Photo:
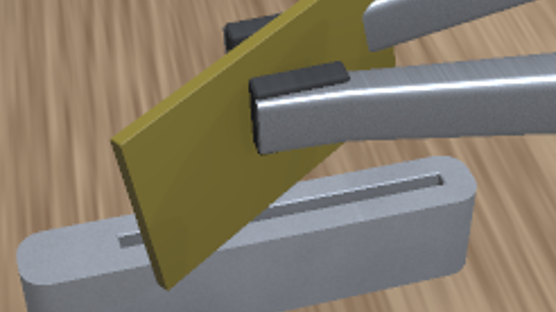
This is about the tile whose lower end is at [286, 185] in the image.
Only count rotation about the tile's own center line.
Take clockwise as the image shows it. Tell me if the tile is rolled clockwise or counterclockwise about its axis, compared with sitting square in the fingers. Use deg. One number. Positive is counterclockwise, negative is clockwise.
30
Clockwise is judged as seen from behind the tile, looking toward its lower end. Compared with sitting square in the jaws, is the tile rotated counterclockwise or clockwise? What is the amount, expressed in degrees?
counterclockwise, 30 degrees
